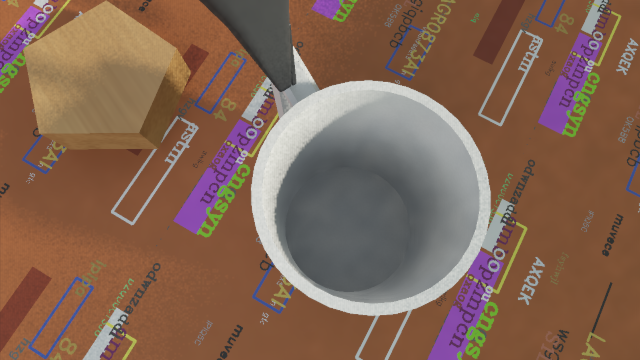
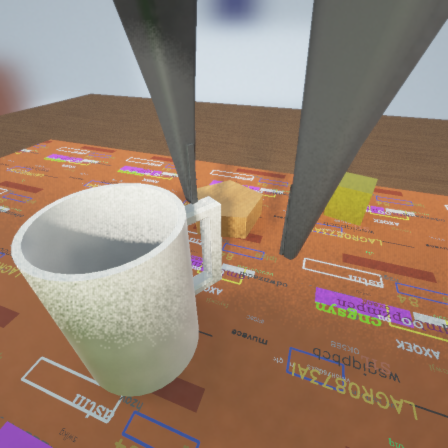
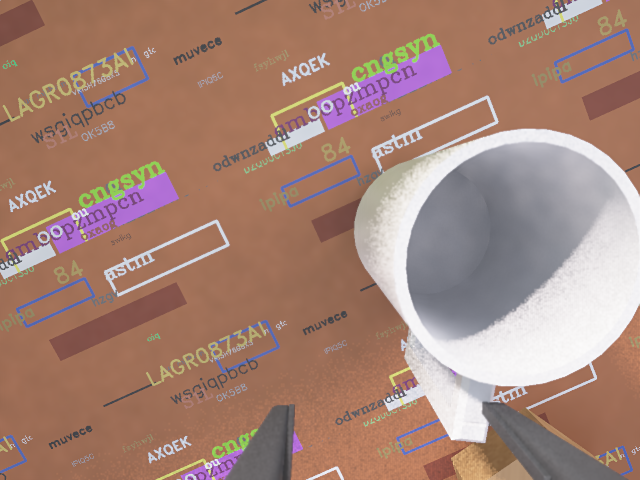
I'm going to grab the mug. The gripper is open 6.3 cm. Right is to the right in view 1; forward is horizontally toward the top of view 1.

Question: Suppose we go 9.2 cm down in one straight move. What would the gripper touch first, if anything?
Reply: The mug
